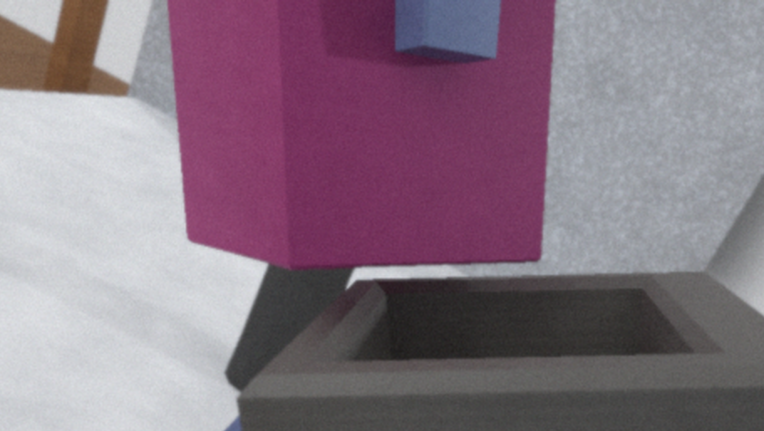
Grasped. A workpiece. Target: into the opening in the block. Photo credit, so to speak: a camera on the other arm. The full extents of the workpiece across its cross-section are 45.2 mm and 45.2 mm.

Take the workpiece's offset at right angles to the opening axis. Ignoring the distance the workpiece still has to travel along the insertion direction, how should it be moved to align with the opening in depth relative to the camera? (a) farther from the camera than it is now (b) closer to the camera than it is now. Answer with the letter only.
b
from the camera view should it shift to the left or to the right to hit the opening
to the right
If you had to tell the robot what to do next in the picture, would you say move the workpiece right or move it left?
I'd say move it right.
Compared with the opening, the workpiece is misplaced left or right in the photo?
Left
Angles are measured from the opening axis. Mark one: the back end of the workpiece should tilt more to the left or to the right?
left
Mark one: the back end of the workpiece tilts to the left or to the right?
right
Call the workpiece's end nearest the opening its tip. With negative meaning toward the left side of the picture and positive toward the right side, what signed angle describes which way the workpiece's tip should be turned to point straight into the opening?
+4.4°
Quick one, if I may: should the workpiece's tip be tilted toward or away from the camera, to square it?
Away
